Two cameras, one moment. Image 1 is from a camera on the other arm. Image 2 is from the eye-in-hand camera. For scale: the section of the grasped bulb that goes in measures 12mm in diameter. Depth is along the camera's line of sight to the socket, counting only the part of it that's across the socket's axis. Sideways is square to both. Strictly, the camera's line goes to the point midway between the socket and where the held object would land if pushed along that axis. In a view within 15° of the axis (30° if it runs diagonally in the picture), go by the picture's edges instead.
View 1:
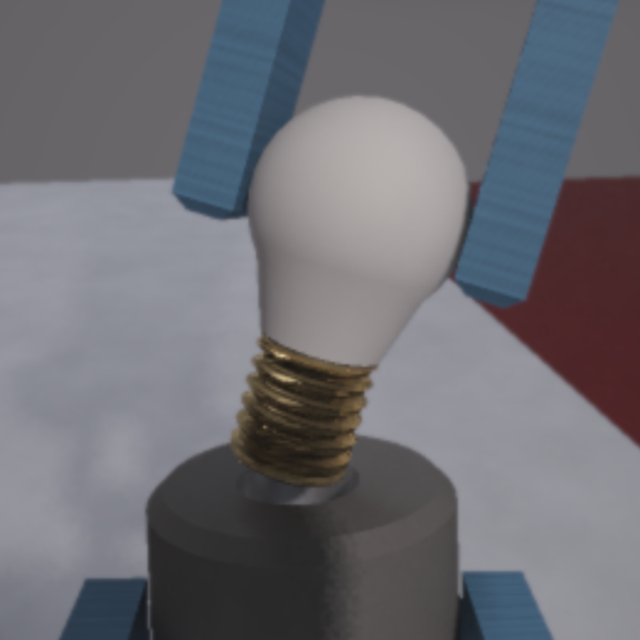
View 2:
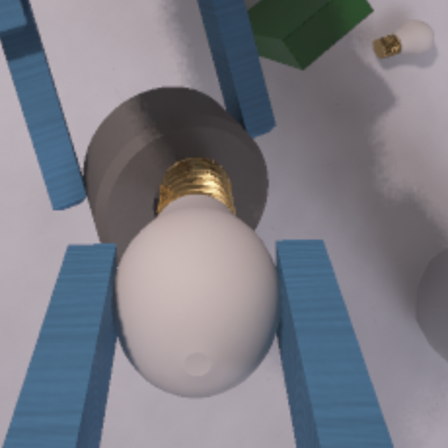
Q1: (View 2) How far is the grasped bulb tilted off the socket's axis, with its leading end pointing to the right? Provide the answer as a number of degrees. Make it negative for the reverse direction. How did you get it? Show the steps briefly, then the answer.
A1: Leading end at [195, 187]
30 mm back along its center line: [197, 325]
If it were straight, that would be at [274, 311]
The difference has a component of 73.7 px to the left
At about 8.81 px/mm, that's 73.7 / 8.81 = 8.4 mm
Its tail end leans asin(8.4 / 30) = 16° that way, so its leading end points to the right
Answer: 16
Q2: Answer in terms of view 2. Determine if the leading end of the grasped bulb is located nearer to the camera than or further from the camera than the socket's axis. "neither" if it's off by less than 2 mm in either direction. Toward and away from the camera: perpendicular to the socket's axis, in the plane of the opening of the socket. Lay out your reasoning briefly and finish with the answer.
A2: View 2: leading end at [195, 187], socket at [189, 200]
View 1: leading end at [286, 459], socket at [298, 479]
Let g be the gap along the axis, d the offset away from view 2's camera, and s the offset to the right in view 2
s ≈ 2.0 mm
In view 2 it looks -1.1 mm out along the axis: 0.57 g + 0.82 d - 0.01 s = -1.1
In view 1 it looks 1.9 mm out along the axis: 0.93 g + 0.35 d - 0.09 s = 1.9
Solving: g = 3.7 mm, d = -3.9 mm
Answer: Nearer
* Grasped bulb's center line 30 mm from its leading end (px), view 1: [373, 159]
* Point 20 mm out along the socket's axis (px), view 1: [292, 285]
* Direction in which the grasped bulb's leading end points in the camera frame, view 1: [-0.27, 0.96, 0.09]
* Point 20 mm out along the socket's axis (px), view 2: [231, 272]
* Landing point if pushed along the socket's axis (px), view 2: [189, 177]
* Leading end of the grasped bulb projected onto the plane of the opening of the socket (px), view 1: [288, 496]
